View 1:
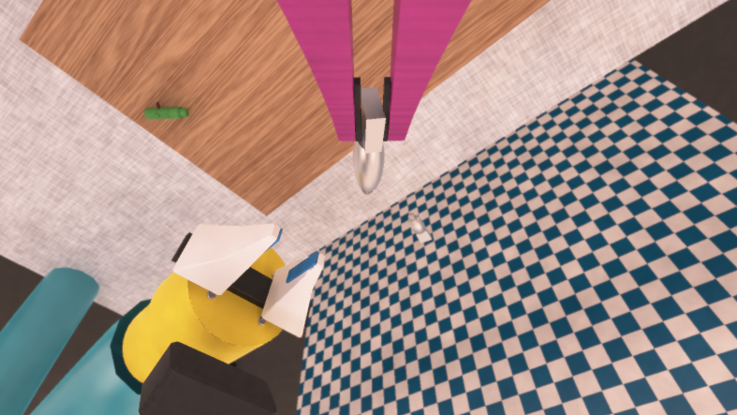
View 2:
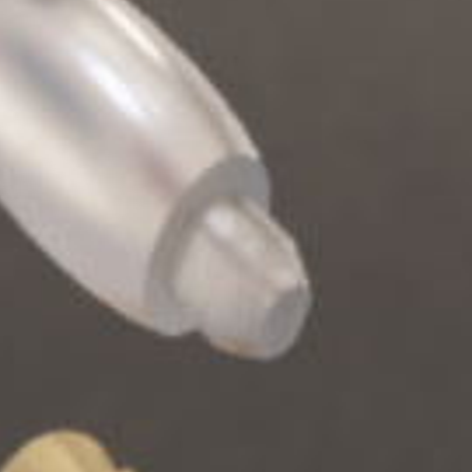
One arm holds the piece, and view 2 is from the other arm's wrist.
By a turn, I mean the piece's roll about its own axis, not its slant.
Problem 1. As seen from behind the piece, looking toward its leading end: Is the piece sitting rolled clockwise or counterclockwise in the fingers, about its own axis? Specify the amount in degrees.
10° counterclockwise

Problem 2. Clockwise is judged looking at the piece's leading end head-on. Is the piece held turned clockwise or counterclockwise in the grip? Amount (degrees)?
10° clockwise

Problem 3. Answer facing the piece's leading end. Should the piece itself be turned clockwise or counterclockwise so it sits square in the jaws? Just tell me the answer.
Counterclockwise

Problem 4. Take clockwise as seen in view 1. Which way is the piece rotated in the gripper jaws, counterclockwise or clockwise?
Counterclockwise
